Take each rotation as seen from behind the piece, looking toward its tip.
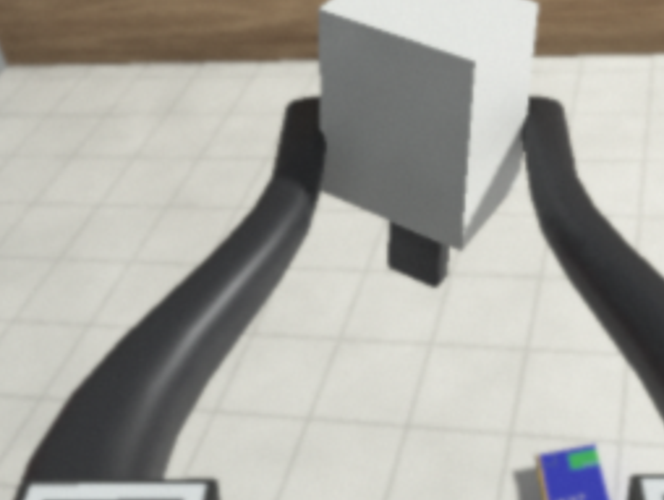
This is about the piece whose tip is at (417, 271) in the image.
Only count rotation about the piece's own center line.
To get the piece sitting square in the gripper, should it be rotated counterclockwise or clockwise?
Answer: Counterclockwise
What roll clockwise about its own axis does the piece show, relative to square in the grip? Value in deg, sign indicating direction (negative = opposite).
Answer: 31
